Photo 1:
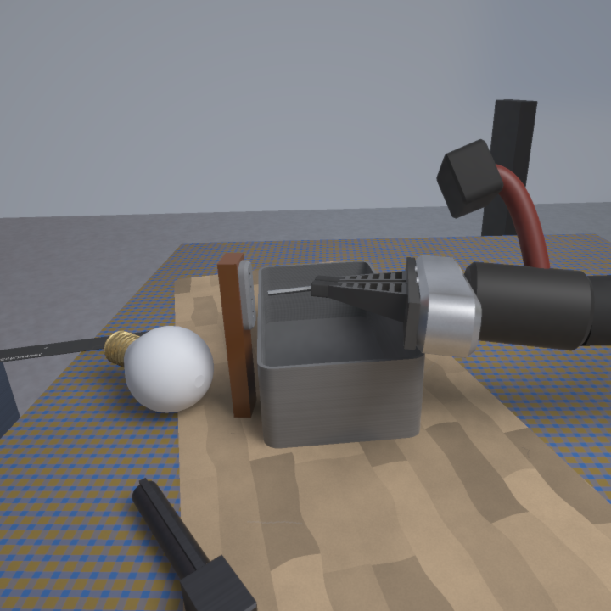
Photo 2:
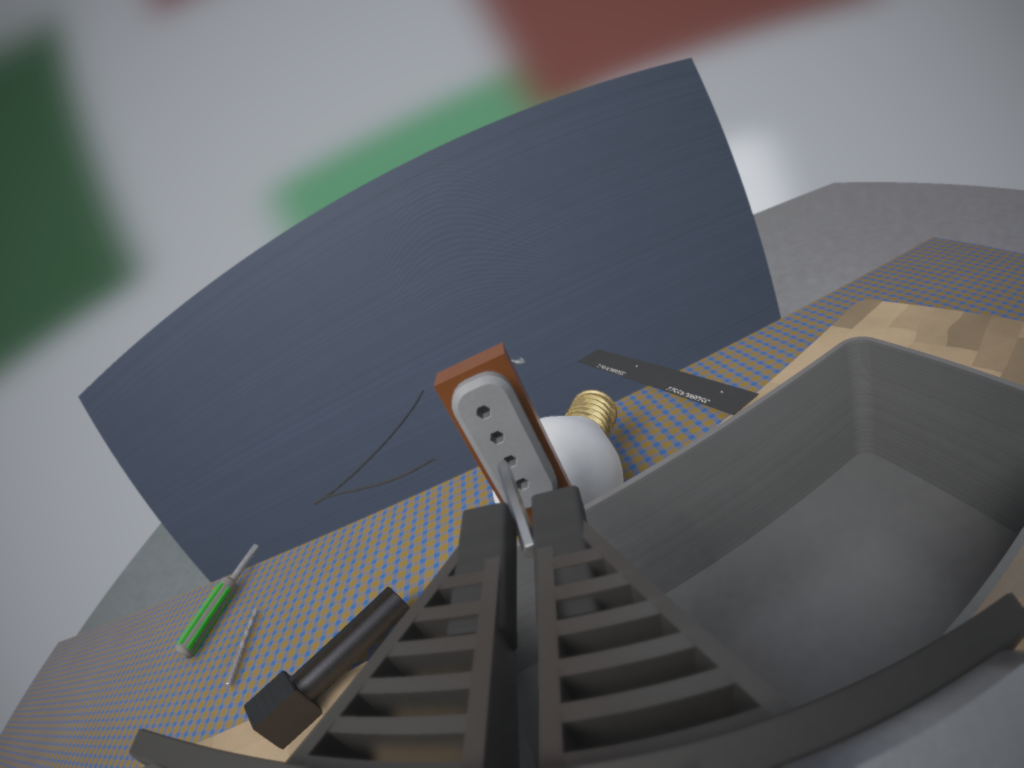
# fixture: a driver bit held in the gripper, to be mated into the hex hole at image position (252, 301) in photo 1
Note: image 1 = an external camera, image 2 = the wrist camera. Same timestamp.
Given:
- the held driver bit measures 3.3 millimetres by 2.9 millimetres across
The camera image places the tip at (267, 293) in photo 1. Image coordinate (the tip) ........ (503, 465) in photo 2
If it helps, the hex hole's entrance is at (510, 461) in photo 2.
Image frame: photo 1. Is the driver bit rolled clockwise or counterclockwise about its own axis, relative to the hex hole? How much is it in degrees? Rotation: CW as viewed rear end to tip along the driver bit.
8.1 deg clockwise
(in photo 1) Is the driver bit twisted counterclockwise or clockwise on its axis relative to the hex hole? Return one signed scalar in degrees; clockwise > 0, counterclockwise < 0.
8.1
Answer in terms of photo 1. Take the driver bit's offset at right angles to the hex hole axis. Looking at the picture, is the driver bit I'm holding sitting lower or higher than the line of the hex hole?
higher
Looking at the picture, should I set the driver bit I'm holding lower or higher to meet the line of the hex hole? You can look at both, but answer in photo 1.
lower
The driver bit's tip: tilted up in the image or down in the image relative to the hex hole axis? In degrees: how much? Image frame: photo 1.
6.6 deg down
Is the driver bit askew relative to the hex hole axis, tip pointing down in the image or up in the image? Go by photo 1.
Down
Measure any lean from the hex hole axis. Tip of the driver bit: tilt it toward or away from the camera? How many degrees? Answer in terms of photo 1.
Away, 4.9°
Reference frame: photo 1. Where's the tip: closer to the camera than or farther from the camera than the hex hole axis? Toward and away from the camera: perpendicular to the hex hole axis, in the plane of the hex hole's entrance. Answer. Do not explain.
Closer
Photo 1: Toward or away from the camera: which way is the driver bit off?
Toward the camera
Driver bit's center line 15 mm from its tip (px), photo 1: (291, 290)
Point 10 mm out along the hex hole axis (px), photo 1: (267, 301)
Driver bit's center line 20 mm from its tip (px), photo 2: (514, 499)
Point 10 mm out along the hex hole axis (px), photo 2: (512, 479)
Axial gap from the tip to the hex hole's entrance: 10.5 mm
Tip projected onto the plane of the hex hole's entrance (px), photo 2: (501, 446)
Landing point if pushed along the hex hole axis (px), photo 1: (251, 293)
